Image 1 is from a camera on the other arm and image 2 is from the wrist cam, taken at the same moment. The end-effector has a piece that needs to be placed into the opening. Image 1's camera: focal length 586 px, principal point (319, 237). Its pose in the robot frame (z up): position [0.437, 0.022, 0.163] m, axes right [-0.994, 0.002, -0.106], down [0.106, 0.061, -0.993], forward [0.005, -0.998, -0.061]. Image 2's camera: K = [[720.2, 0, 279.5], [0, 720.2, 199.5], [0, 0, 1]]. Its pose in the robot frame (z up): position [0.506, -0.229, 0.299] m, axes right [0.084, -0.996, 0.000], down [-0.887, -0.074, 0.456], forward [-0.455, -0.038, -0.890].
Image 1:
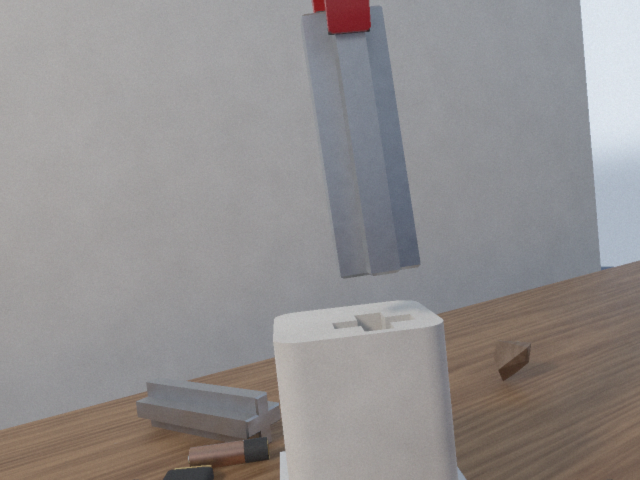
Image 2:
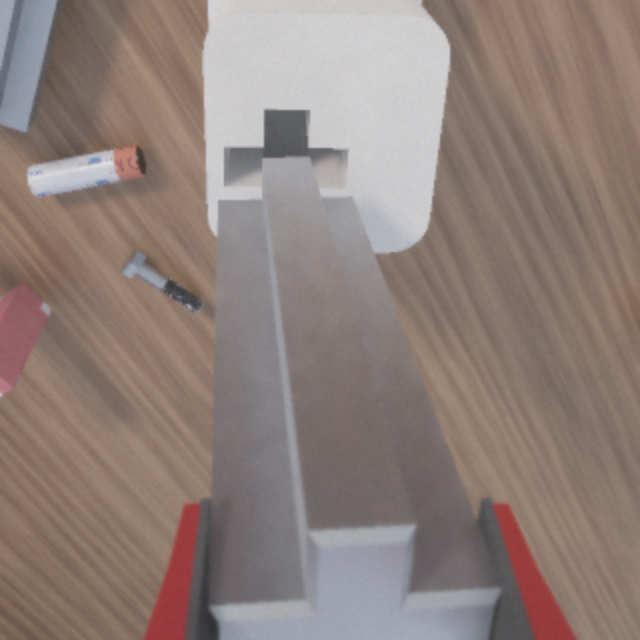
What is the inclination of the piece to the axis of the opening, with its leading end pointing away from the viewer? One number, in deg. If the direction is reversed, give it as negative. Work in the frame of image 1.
-4
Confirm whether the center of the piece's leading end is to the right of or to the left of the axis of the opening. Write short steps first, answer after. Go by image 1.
Leading end at (378, 272), opening at (373, 321)
Gap along the axis ≈ 21.6 mm
Pushed straight in, it lands at (383, 320)
Its miss has a component of 10.6 px to the right
Scale that way ≈ 2.24 px/mm
Offset = 10.6 / 2.24 = 4.7 mm
Final answer: right
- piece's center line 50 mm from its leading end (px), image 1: (362, 161)
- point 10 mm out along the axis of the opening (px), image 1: (370, 299)
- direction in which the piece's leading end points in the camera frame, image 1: [0.15, 0.99, 0.00]
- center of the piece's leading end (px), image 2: (285, 217)
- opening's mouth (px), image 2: (285, 168)
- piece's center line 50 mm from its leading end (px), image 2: (303, 324)
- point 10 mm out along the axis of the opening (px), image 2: (286, 182)
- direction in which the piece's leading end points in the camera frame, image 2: [-0.07, -0.42, 0.90]
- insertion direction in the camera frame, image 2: [0.00, -0.46, 0.89]
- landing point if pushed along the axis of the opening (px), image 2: (284, 182)
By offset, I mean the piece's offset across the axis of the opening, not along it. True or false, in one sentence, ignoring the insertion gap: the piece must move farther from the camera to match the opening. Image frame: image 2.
False, it must not move farther from the camera.
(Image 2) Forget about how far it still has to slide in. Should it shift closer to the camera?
Yes
